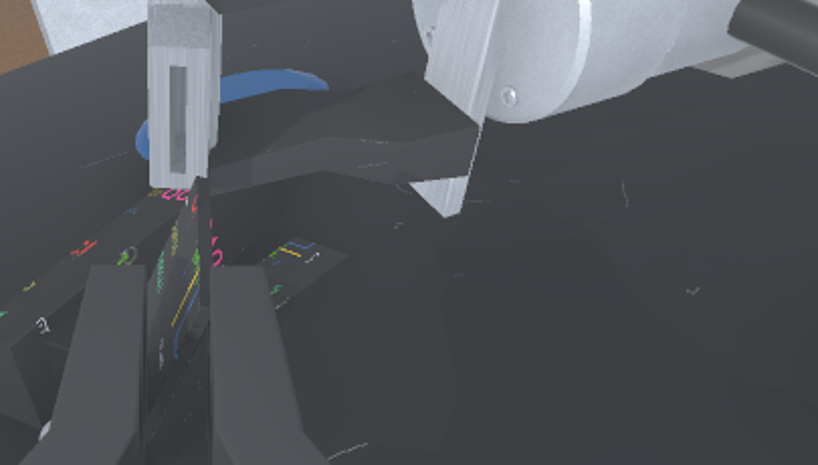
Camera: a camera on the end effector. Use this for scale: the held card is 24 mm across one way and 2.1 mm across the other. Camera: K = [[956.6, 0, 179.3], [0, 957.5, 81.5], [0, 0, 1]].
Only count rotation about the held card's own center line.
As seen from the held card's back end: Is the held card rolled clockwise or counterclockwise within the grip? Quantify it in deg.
Clockwise, 20°

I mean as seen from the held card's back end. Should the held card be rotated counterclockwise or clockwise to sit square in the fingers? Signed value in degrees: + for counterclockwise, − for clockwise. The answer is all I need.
20
